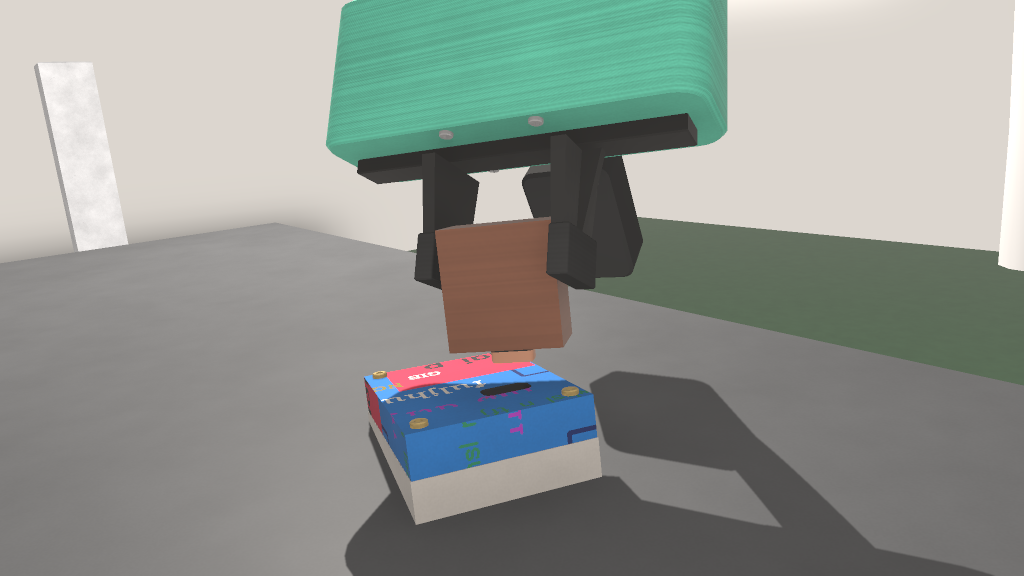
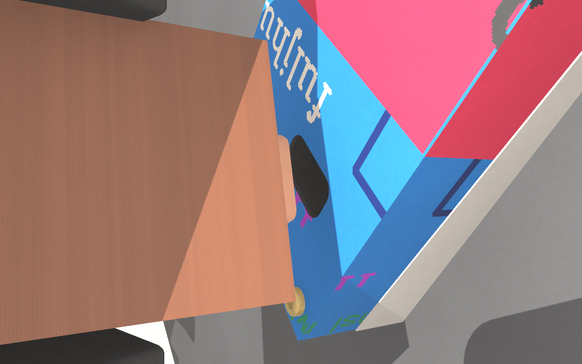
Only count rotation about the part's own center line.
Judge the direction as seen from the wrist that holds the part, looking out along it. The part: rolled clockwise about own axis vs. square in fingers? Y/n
No
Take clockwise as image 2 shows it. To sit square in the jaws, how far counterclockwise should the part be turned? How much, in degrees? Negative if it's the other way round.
-14
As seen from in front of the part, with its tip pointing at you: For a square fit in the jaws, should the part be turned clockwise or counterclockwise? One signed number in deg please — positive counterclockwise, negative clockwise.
14
